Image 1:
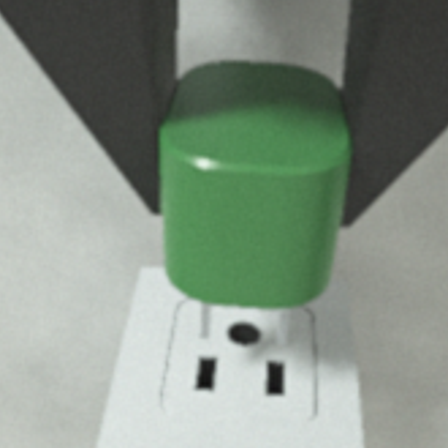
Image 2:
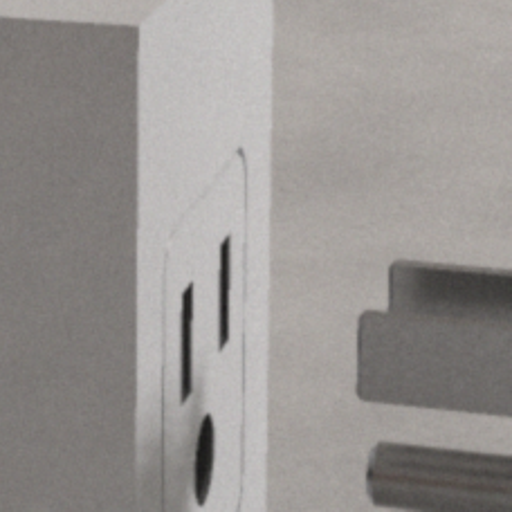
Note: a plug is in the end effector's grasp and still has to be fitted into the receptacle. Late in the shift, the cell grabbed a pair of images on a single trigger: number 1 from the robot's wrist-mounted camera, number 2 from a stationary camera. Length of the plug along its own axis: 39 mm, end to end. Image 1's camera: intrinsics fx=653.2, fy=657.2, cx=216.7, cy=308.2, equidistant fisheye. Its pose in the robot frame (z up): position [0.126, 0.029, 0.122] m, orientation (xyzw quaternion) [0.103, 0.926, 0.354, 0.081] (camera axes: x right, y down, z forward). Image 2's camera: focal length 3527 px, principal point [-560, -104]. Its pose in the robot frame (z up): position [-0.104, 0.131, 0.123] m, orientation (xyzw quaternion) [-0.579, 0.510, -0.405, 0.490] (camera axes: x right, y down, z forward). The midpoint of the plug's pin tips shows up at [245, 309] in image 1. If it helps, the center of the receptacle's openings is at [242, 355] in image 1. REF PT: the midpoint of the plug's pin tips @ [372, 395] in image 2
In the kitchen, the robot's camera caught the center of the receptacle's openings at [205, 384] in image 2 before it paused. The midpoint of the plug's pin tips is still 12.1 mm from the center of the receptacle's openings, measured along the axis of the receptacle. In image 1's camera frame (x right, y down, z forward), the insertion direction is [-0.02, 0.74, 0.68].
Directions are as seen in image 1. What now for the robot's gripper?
It's lined up and straight, so push it straight in.
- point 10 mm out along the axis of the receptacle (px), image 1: [245, 316]
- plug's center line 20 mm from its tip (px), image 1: [251, 214]
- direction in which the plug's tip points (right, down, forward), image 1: [-0.02, 0.74, 0.68]
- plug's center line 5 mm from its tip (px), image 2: [443, 403]
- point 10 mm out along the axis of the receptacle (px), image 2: [342, 398]
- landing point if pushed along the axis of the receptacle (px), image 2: [205, 377]
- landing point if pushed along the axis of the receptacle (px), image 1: [241, 357]
